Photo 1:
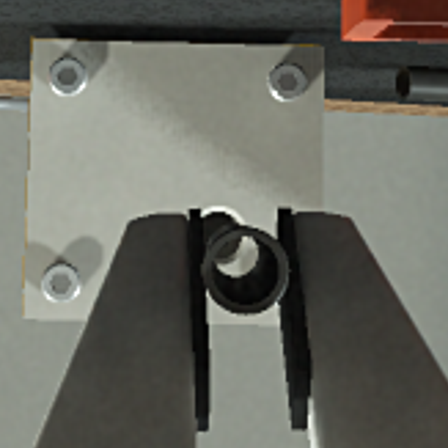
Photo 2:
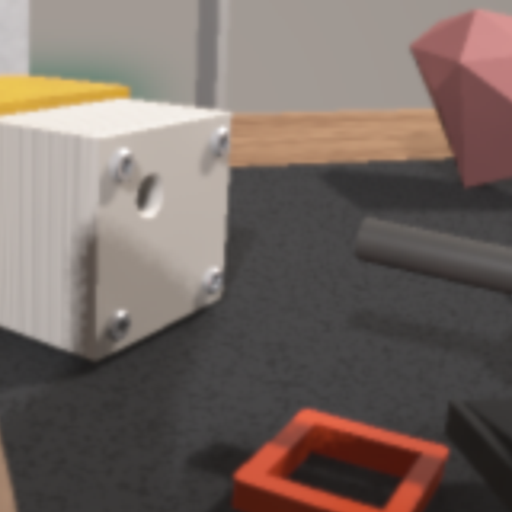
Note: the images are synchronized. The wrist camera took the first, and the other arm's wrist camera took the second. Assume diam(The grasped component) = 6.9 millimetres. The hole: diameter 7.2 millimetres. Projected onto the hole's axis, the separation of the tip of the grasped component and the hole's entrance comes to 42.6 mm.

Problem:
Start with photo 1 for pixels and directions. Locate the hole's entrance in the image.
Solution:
[218, 235]
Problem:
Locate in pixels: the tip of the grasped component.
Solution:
[235, 253]
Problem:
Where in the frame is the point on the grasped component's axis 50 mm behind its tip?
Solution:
[243, 267]
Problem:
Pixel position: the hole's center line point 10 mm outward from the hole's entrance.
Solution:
[221, 239]
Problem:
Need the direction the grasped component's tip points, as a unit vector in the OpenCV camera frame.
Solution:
[0.04, 0.16, 0.99]
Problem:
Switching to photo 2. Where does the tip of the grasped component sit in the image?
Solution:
[363, 238]
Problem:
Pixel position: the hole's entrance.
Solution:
[150, 195]
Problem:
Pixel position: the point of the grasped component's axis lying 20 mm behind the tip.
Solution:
[481, 265]
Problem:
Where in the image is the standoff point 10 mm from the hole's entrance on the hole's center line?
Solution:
[195, 204]
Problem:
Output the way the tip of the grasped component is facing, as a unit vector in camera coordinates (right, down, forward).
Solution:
[-0.80, -0.17, 0.58]
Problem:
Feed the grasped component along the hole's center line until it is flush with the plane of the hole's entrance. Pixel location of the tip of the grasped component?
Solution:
[150, 195]
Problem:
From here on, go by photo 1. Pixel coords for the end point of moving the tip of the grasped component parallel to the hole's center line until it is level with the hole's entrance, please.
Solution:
[218, 235]
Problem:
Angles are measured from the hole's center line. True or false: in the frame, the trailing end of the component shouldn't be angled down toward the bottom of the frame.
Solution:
False
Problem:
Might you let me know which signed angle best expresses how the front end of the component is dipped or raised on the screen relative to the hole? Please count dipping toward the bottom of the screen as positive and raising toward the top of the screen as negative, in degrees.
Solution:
+2°
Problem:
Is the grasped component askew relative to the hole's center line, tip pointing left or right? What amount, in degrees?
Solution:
right, 2 degrees
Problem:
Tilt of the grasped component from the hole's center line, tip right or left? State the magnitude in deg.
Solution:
right, 2 degrees
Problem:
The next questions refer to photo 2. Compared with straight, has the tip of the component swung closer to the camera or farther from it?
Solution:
closer
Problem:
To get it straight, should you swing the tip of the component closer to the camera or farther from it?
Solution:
farther
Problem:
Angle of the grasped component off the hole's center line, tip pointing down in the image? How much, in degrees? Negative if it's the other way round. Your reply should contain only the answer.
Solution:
-1
